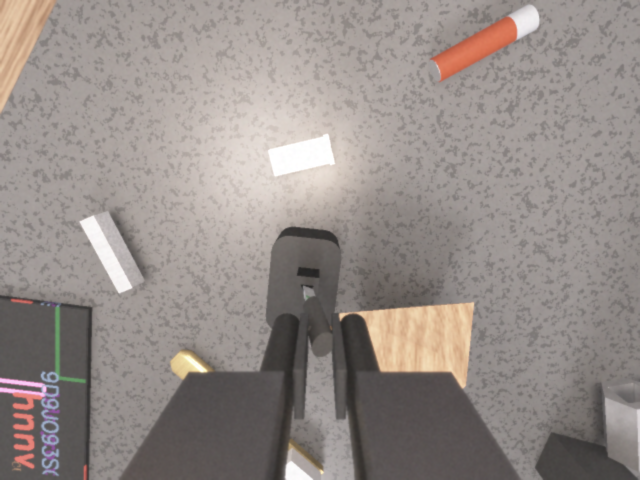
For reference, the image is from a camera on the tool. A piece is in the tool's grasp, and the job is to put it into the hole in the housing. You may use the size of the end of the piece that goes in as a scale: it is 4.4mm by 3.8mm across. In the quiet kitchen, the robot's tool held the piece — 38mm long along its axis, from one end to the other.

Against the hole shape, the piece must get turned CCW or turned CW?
CCW
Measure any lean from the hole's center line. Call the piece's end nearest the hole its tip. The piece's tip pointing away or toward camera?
toward
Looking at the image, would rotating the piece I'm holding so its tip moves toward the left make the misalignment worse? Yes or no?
Yes
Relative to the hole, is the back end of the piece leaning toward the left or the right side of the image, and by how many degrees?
Toward the right side, 10 degrees
